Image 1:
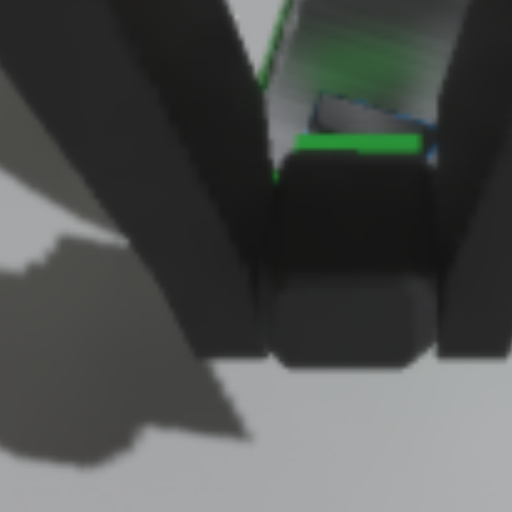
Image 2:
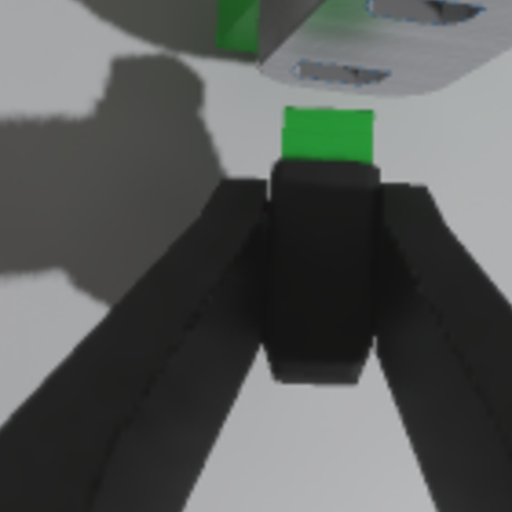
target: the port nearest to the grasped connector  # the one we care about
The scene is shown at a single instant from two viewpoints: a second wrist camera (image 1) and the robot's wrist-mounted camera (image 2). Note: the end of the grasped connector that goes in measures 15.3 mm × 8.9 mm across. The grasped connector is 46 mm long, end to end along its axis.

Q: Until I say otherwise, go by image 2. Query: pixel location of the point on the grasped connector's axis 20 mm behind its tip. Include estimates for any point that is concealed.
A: [322, 228]
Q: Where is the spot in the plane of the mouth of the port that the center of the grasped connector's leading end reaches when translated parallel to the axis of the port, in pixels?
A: [330, 73]
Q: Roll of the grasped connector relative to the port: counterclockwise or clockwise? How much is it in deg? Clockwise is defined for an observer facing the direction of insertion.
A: 18 deg counterclockwise
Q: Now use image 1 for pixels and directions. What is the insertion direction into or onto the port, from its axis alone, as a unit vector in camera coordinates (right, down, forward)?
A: [-0.01, -0.50, 0.86]
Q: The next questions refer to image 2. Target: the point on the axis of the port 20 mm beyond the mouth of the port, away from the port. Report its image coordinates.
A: [333, 187]
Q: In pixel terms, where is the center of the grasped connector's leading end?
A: [328, 117]
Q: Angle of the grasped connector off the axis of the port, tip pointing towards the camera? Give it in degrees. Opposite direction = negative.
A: -7
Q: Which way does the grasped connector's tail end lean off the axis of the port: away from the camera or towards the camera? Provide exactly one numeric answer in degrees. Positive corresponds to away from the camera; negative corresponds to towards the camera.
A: -7
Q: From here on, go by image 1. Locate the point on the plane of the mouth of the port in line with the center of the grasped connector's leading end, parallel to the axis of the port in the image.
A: [359, 139]
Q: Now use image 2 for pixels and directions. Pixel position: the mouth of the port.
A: [337, 74]
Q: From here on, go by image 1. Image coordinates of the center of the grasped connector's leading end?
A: [358, 167]
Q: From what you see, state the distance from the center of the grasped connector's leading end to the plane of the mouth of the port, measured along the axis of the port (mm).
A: 7.9
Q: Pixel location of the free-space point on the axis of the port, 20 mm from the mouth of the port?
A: [368, 217]
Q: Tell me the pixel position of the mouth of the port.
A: [369, 141]
